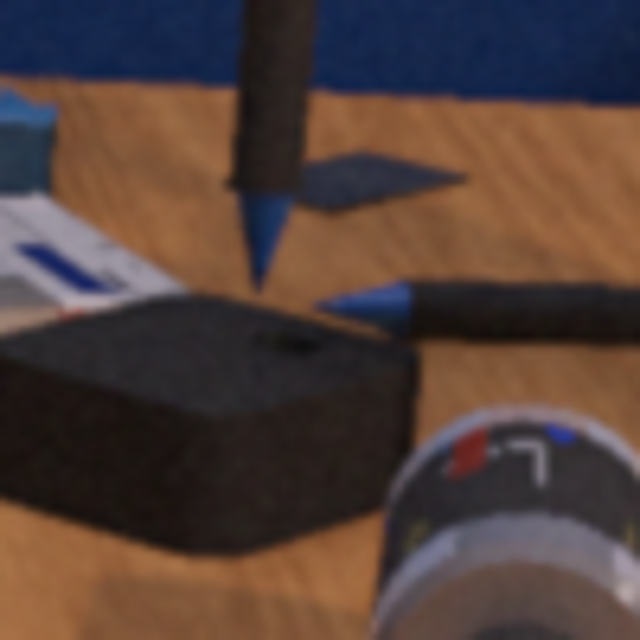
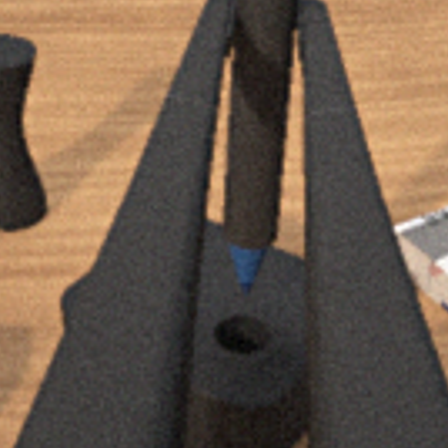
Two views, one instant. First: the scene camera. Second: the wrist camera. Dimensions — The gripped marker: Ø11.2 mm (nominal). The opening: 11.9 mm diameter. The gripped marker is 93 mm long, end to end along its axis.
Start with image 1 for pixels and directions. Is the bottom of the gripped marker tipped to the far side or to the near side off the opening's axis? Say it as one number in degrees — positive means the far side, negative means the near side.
-1
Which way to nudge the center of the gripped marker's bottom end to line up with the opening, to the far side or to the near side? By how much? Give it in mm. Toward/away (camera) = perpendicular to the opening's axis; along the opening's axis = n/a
near side, 0.9 mm
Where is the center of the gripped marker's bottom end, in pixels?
[257, 292]
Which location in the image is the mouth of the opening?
[284, 344]
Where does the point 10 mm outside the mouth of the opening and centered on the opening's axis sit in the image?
[289, 280]
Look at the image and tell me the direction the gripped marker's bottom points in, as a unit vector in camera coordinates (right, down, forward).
[-0.08, 0.97, 0.25]
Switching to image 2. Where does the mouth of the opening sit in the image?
[242, 334]
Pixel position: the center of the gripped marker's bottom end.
[246, 293]
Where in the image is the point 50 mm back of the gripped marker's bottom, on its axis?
[260, 83]
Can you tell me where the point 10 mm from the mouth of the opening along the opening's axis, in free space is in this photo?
[243, 299]
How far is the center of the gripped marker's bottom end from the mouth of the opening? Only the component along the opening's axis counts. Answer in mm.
7.5 mm
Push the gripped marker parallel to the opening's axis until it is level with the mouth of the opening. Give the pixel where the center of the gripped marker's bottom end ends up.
[245, 319]
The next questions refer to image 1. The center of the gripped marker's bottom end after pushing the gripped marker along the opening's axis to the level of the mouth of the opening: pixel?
[253, 339]
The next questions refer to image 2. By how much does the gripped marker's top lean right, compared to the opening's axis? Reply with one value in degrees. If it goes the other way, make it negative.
1
